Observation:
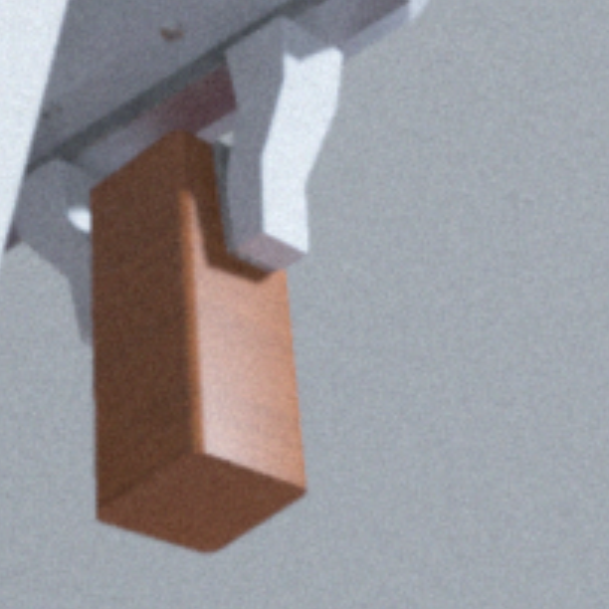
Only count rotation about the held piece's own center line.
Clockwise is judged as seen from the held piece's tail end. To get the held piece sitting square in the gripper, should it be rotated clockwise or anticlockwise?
Anticlockwise
